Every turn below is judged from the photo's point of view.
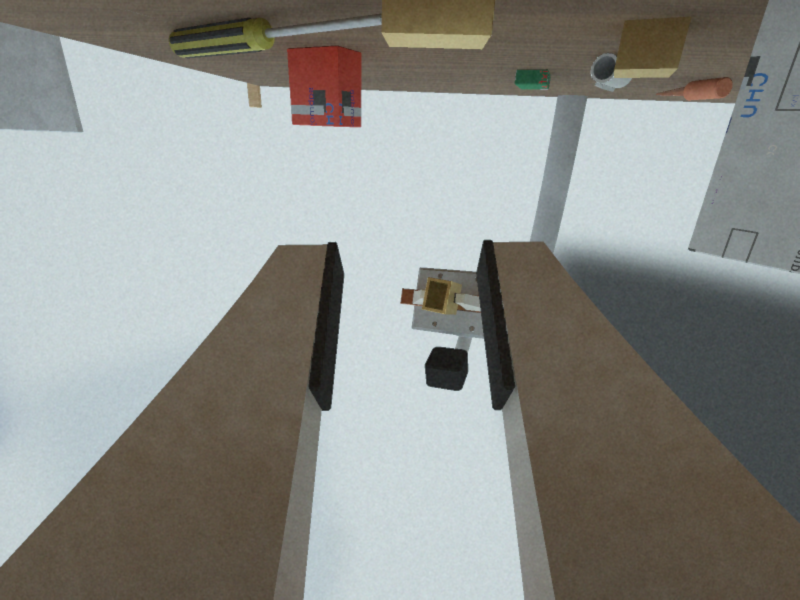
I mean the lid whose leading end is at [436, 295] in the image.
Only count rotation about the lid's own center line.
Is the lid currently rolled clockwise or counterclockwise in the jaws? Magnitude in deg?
Clockwise, 5 deg
